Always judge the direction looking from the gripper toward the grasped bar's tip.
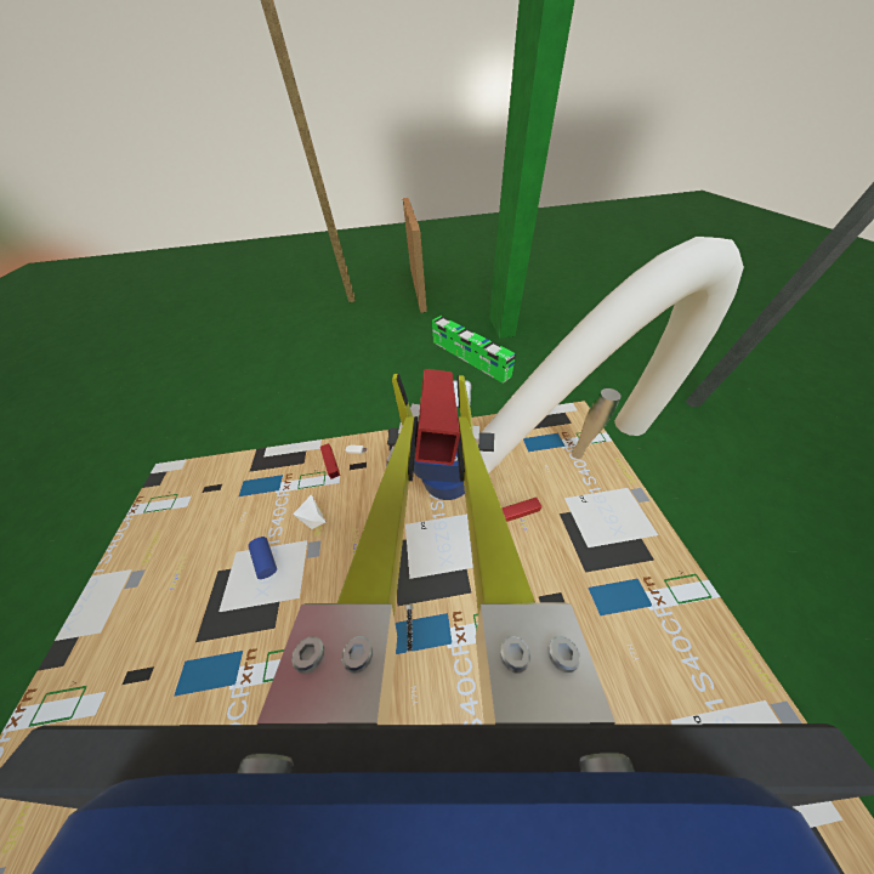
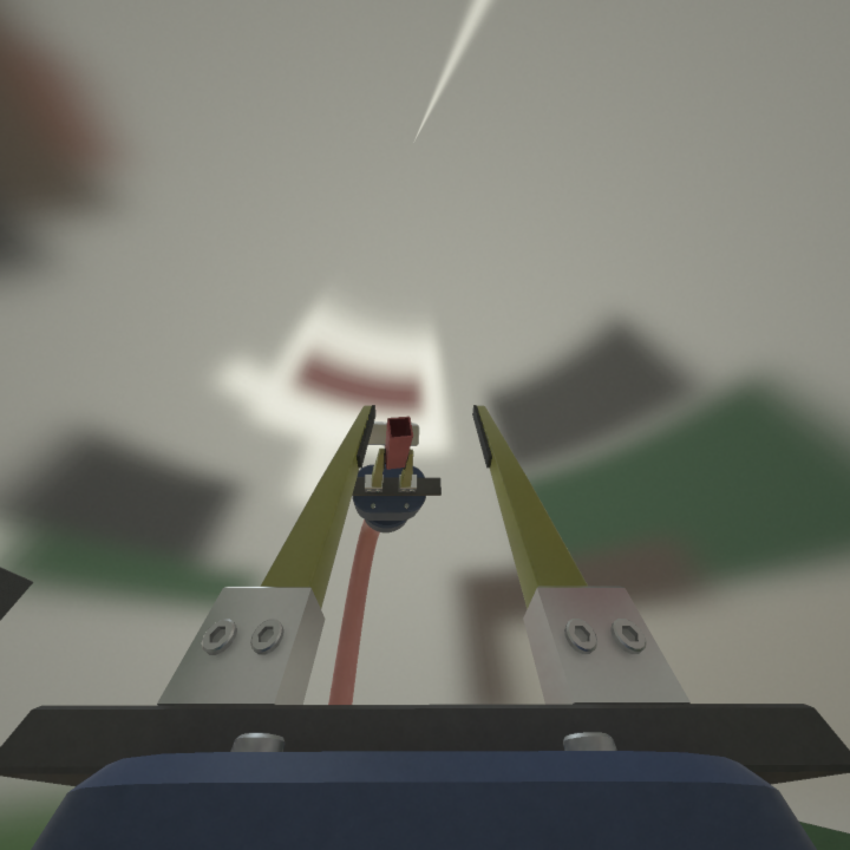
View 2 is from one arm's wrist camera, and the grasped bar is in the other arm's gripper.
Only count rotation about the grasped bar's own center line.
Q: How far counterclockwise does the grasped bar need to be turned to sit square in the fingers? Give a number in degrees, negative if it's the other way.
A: 8
